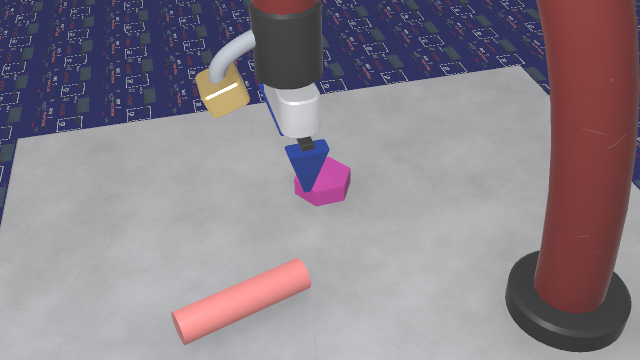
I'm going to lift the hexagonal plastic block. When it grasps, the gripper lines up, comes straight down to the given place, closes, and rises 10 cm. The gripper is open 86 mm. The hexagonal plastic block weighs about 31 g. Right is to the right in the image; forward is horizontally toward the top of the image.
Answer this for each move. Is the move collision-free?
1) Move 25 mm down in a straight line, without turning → Yes
